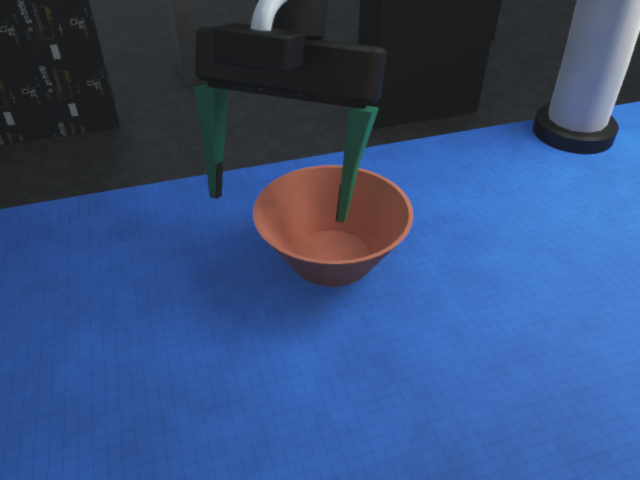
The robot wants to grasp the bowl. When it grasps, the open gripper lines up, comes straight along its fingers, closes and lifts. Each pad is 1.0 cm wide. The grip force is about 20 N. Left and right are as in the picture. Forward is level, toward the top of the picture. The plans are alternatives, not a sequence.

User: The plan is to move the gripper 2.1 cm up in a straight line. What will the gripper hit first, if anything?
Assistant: Nothing

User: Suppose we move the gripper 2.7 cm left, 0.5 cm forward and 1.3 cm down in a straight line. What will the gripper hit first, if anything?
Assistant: Nothing

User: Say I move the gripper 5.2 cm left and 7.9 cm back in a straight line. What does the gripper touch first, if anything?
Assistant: The bowl
